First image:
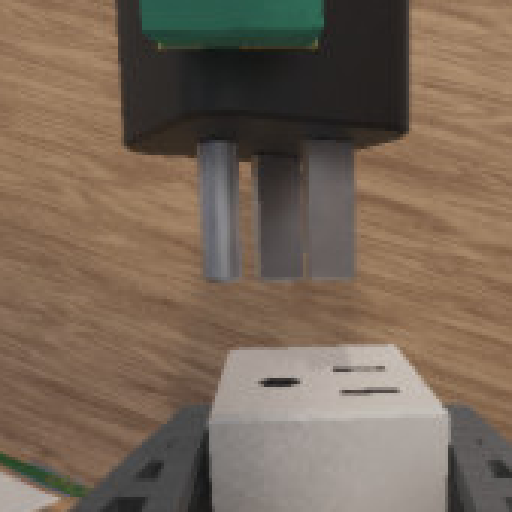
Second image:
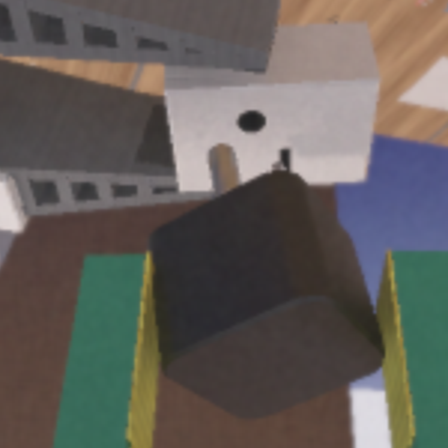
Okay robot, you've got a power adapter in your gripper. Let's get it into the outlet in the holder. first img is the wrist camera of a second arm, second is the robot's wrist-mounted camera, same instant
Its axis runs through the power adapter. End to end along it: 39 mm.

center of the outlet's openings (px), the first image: x=324, y=380
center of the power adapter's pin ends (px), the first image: x=267, y=281
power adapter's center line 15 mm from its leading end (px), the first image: x=263, y=153
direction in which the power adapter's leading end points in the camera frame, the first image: [0.02, 0.99, 0.15]
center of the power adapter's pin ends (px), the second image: x=238, y=170
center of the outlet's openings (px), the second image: x=252, y=144
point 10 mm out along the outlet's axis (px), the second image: x=255, y=183
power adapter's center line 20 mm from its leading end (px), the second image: x=257, y=261
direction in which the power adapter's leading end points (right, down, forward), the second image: [-0.18, -0.80, 0.57]
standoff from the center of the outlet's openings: 13.2 mm
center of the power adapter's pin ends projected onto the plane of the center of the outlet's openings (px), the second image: x=234, y=118
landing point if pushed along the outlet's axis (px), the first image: x=270, y=388

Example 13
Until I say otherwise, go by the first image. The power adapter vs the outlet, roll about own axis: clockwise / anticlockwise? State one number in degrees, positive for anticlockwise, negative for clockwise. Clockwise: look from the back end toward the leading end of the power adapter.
28

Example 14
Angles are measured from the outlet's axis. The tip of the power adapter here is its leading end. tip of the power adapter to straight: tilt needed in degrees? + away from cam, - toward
+6°

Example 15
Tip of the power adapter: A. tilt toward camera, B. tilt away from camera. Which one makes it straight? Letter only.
B

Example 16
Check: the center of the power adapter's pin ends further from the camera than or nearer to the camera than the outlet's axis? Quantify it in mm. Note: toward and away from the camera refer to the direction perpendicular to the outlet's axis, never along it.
3.3 mm nearer

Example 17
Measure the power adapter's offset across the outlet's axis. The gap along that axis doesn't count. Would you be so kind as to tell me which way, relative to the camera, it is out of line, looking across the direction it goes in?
Toward the camera

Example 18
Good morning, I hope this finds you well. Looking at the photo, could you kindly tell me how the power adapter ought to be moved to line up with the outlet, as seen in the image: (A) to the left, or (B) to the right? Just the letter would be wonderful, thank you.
B

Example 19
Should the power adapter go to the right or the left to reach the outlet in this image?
The right
